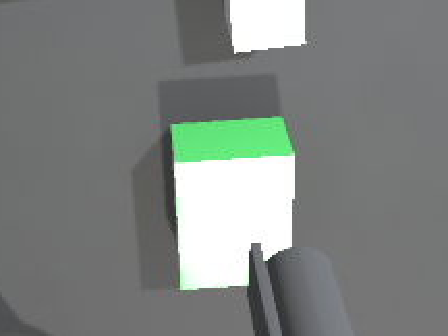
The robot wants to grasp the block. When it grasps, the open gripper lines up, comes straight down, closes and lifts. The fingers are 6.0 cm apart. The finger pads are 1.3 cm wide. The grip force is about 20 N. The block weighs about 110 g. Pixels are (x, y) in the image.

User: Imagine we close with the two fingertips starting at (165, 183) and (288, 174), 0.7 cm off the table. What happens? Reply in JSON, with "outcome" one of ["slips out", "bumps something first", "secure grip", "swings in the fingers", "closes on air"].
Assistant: {"outcome": "secure grip"}
